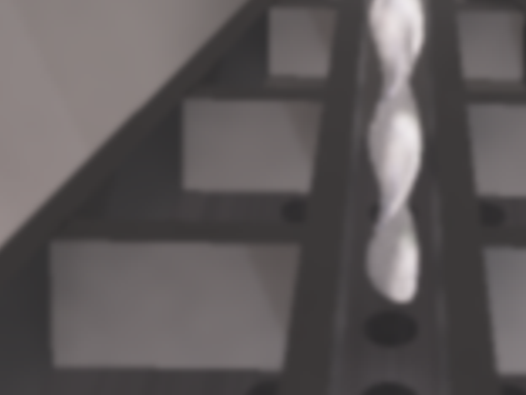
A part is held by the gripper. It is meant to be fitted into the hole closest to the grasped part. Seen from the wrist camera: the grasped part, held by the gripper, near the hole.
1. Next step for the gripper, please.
It's lined up and straight, so slide it straight in.
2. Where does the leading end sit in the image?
(391, 288)
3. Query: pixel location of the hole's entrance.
(390, 328)
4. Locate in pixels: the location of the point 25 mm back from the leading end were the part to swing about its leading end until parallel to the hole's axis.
(396, 35)
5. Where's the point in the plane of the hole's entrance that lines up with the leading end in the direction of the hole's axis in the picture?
(390, 328)
